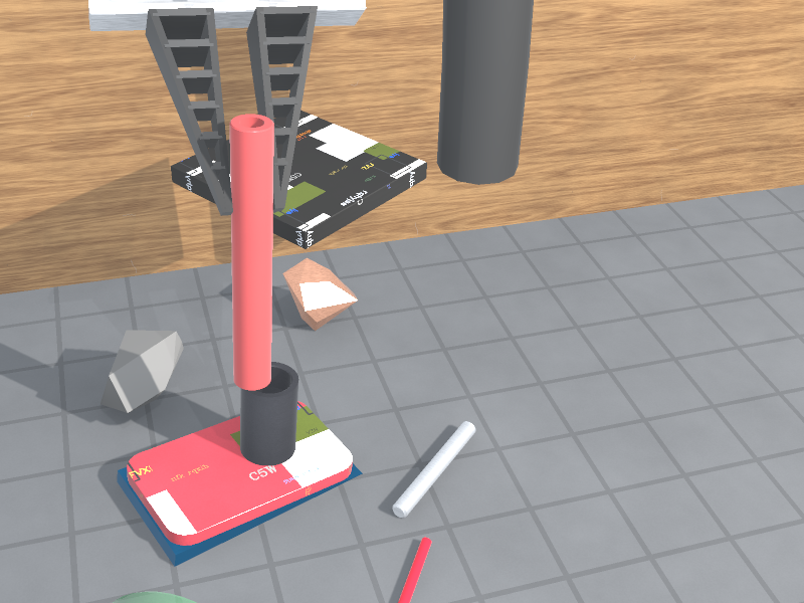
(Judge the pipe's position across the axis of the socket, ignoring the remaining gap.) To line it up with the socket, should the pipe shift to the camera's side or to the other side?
the other side

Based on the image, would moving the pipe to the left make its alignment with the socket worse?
Yes

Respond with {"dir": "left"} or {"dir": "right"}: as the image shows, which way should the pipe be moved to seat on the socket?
{"dir": "right"}

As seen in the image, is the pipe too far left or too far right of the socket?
Too far left
